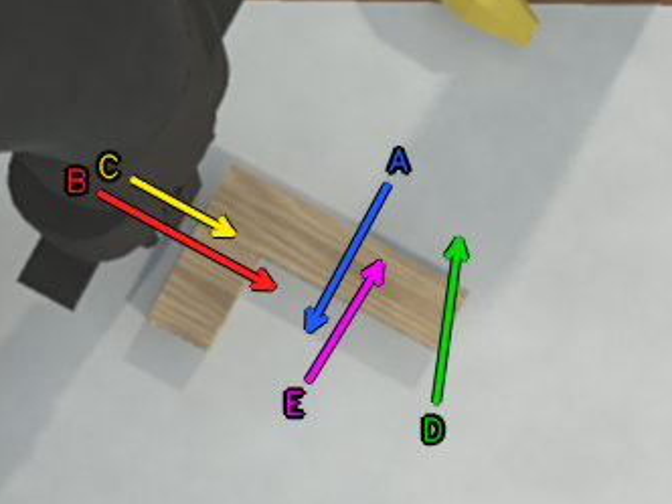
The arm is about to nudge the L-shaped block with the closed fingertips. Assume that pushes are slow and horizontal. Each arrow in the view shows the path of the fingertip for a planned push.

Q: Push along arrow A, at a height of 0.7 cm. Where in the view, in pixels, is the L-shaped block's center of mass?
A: (296, 266)

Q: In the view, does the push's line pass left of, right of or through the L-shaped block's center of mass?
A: Right of it

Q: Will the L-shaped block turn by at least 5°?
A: Yes.
